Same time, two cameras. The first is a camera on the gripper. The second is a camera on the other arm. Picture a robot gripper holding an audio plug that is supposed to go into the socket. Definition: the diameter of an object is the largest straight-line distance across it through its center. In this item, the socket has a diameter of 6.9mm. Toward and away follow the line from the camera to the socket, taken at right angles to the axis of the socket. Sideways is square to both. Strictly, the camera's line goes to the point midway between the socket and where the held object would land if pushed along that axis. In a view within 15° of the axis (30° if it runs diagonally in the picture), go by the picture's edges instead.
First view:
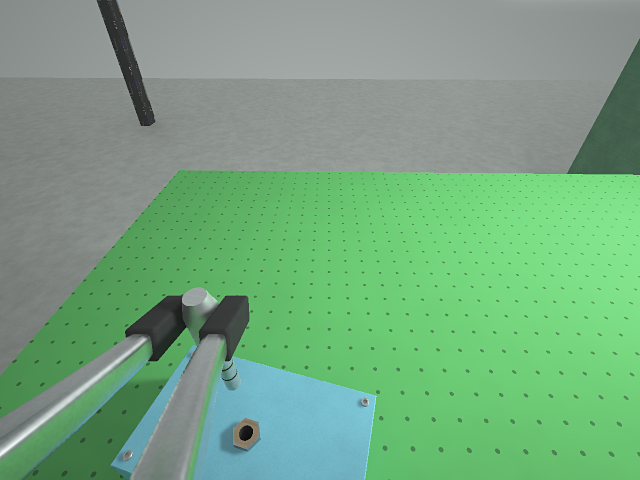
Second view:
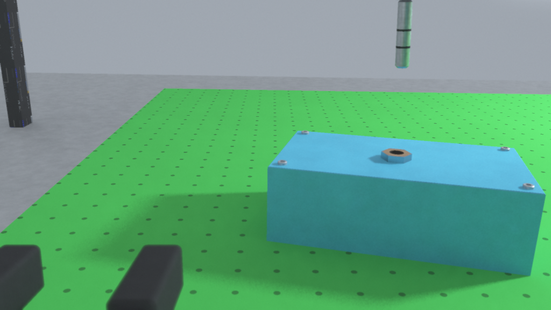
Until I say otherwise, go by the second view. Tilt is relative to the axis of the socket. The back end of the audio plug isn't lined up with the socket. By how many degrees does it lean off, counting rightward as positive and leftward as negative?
-2°

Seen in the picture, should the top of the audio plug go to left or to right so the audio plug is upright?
right

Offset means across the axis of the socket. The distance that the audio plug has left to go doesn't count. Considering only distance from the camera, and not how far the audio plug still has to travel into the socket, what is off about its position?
It is too far from the camera

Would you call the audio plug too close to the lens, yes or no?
No

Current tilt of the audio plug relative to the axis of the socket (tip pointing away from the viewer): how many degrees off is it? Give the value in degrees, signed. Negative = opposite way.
1

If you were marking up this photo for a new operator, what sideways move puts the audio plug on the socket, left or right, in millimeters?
Right, 1.1 mm

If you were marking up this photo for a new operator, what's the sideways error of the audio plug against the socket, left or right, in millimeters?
Left, 1.1 mm

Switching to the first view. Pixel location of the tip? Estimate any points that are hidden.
(234, 384)

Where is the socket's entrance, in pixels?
(246, 432)

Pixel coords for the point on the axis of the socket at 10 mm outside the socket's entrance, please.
(242, 424)

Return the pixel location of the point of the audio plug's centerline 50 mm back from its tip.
(199, 308)

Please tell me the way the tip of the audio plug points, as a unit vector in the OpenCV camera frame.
[0.04, 0.78, 0.63]

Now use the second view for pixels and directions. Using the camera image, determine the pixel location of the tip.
(401, 67)

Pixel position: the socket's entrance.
(396, 152)

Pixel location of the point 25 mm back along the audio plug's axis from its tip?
(404, 11)

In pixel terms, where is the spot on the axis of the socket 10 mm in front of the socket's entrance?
(398, 132)

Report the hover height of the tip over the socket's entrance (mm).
39.6 mm

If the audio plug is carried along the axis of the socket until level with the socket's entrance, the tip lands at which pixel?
(394, 149)

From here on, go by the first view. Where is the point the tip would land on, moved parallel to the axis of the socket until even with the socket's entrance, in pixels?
(247, 423)

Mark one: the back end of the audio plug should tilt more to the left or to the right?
right

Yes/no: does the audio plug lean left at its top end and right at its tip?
yes
